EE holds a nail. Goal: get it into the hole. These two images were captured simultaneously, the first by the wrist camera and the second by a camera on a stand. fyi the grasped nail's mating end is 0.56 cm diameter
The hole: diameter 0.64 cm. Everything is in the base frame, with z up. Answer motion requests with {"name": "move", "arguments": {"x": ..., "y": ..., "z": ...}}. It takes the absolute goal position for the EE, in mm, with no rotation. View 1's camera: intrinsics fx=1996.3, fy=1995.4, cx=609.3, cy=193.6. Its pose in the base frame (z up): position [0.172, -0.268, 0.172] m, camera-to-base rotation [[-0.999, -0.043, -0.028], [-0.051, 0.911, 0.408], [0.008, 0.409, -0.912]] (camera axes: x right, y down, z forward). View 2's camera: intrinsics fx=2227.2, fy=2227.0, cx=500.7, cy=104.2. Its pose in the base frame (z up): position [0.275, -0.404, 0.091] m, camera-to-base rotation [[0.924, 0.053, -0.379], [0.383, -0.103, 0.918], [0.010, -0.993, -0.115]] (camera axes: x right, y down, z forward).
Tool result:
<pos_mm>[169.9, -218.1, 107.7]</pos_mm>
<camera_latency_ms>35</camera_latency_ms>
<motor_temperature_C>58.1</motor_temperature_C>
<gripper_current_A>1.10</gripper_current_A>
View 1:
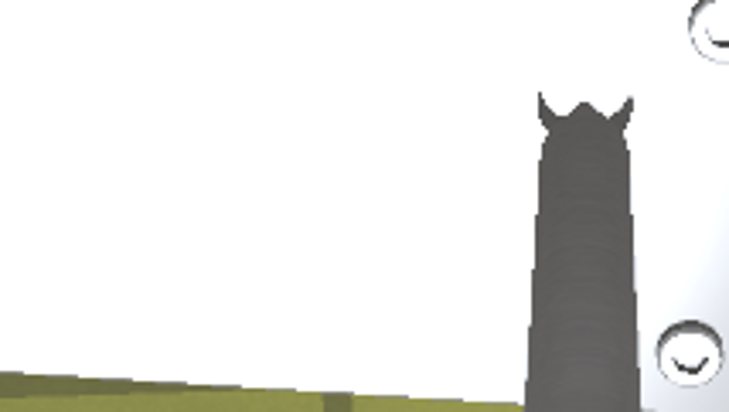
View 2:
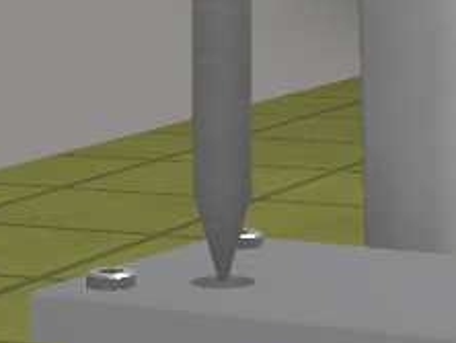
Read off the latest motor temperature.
58.1 C
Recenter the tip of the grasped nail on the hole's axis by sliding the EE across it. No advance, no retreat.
{"name": "move", "arguments": {"x": 169.9, "y": -218.1, "z": 107.7}}
